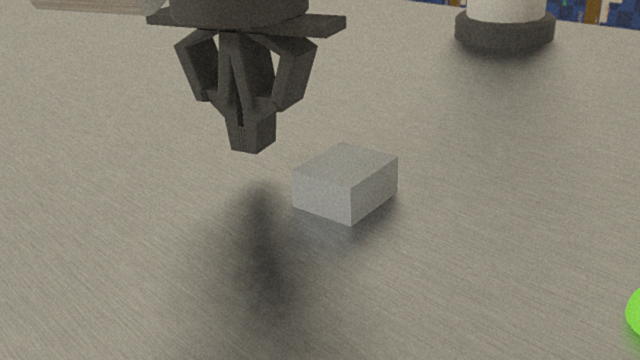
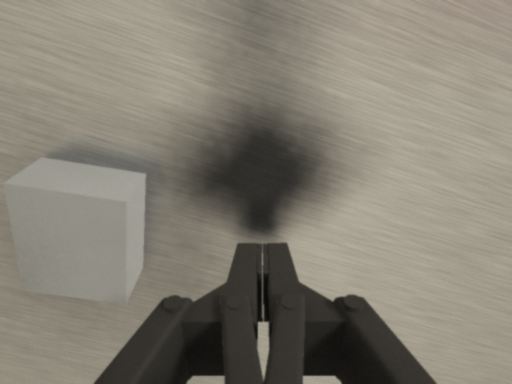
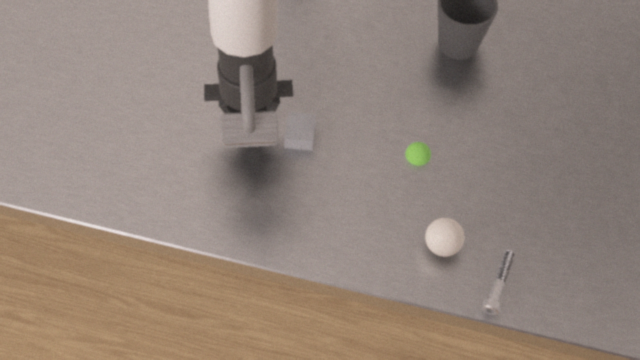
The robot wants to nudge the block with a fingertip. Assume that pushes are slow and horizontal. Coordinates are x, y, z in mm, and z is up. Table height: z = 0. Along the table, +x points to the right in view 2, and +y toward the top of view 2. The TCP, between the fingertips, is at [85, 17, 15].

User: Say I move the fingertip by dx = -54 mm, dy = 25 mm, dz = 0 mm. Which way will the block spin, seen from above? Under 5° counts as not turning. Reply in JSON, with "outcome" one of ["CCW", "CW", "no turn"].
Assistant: {"outcome": "CCW"}
